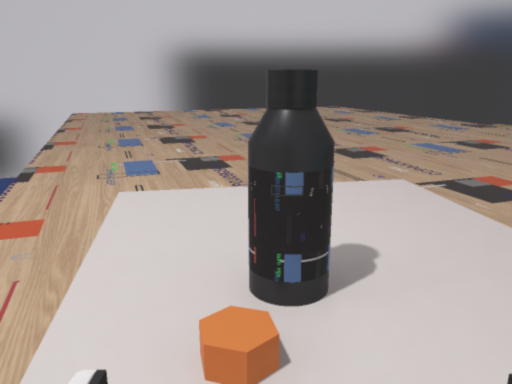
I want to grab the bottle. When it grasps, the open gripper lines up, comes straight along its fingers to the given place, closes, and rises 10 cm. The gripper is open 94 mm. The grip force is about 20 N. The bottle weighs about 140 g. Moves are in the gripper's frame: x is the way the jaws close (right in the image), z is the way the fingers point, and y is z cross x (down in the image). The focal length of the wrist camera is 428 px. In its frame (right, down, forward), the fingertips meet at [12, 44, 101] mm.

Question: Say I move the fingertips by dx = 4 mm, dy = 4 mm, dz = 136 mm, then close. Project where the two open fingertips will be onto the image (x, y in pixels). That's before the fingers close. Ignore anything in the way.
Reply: [202, 215] and [375, 215]

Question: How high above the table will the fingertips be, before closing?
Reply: 51 mm

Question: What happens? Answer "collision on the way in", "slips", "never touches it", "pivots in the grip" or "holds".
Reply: slips
